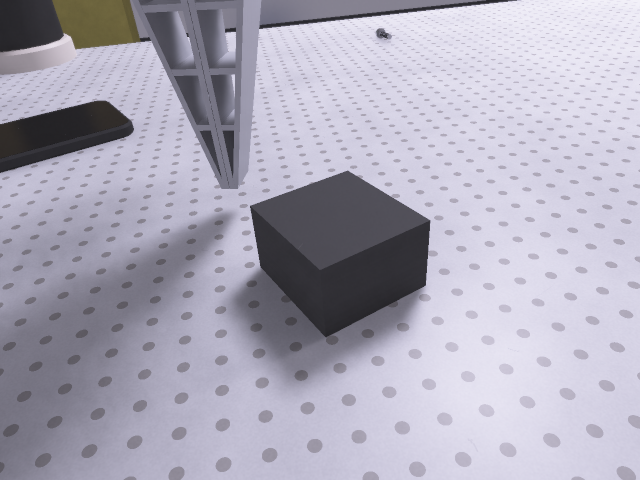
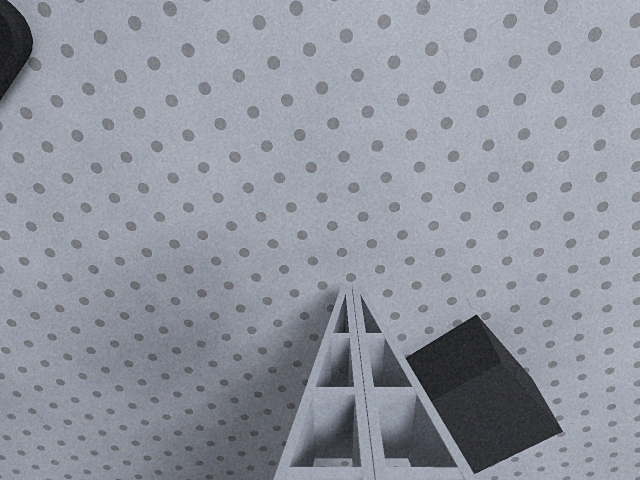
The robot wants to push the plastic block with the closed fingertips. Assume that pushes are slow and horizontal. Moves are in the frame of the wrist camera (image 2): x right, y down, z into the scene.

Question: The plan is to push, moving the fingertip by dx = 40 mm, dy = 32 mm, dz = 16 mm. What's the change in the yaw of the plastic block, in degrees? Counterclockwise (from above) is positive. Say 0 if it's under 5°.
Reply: 0
